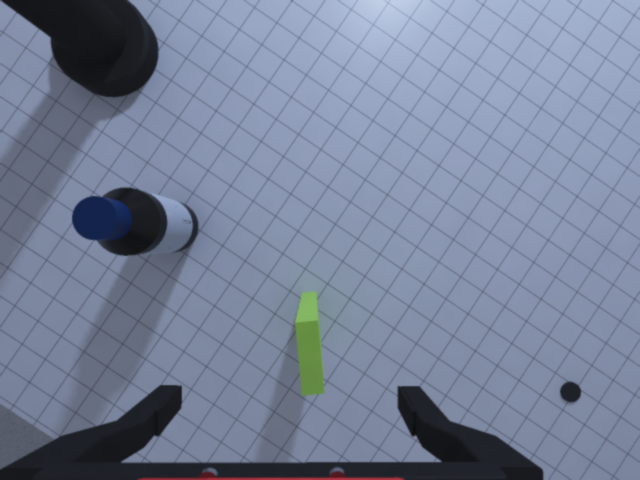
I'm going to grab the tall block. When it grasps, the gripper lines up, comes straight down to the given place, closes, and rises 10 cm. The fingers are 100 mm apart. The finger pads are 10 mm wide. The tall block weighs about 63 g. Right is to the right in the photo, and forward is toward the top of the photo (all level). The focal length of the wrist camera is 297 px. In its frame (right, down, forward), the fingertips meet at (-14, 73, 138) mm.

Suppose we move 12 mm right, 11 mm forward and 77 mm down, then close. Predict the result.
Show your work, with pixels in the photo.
Open fingertips: (245, 325) and (383, 326)
Their height above the table: 79 mm
Way in: clear.
The fingers overlap it by 30 mm from their tips.
Width at the pads: 15 mm
Once gripped, the pads press on it head-on.
Weight: about 63 g
Center of mass: (310, 331), 12 mm horizontally from the middle of where it's gripped
The pads can hold that.
Answer: It's held firmly, and lifts cleanly.
